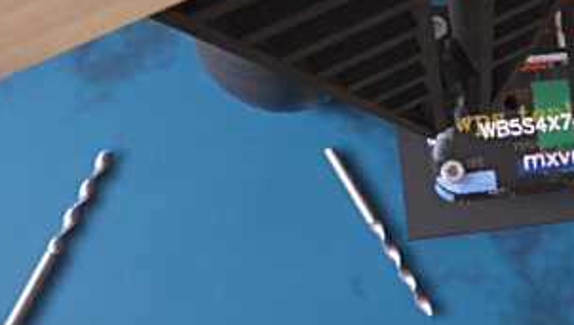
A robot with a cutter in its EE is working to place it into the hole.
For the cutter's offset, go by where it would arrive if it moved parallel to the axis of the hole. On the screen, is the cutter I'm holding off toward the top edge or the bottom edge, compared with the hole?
bottom
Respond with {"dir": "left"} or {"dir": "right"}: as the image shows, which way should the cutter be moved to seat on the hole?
{"dir": "right"}
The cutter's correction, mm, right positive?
18.9 mm
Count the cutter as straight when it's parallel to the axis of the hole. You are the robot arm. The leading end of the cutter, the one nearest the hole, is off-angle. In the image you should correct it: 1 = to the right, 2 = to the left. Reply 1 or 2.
1
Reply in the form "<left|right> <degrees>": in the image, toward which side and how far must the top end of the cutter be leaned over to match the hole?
left 4
